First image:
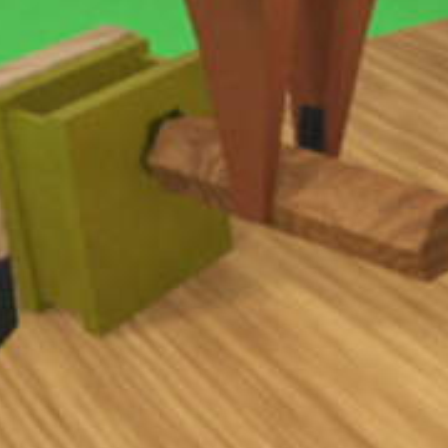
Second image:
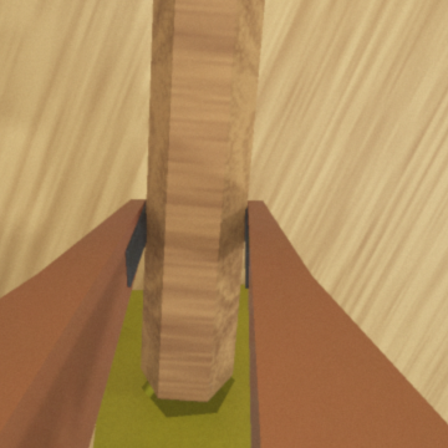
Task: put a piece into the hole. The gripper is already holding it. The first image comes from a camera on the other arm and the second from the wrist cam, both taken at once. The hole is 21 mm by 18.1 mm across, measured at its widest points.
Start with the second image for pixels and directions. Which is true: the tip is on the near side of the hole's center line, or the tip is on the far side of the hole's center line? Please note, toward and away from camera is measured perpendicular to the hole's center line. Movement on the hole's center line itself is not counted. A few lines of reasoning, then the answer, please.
The second image: tip at (186, 373), hole at (188, 384)
The first image: tip at (176, 151), hole at (167, 147)
Let g be the gap along the axis, d the offset away from the second image's camera, and s the offset to the right in the second image
s ≈ -0.5 mm
In the second image it looks 2.3 mm out along the axis: 0.75 g + 0.66 d = 2.3
In the first image it looks 0.5 mm across the axis (down is positive): 0.88 d + 0.48 s = 0.5
Solving: g = 2.3 mm, d = 0.8 mm
Answer: Far side
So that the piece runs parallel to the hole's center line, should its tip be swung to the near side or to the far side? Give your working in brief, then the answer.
If it were straight, the piece would be seen about 50° from end-on
It's seen about 52° from end-on
Its rear end leans 52 - 50 = 2° to the far side, so its tip points to the near side
Answer: Far side
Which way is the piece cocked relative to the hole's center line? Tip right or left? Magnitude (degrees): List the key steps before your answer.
Tip at (186, 373)
50 mm back along its center line: (199, 159)
If it were straight, that would be at (189, 161)
The difference has a component of 10.3 px right
At about 5.08 px/mm, that's 10.3 / 5.08 = 2.0 mm
Its rear end leans asin(2.0 / 50) = 2° that way, so its tip points left
Answer: Left, 2°
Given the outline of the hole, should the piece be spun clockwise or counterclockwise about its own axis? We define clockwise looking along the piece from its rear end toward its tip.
Counterclockwise
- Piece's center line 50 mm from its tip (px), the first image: (331, 203)
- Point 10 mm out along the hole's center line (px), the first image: (197, 155)
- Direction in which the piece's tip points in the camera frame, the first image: [-0.85, -0.24, 0.46]
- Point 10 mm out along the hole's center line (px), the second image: (189, 346)
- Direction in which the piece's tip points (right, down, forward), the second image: [-0.08, 0.96, 0.26]
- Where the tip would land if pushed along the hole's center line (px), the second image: (186, 381)
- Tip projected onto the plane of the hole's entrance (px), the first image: (169, 149)
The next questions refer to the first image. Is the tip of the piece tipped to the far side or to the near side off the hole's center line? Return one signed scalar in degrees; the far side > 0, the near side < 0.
1
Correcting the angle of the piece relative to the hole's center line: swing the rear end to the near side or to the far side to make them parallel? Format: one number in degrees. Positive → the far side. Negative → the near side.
1
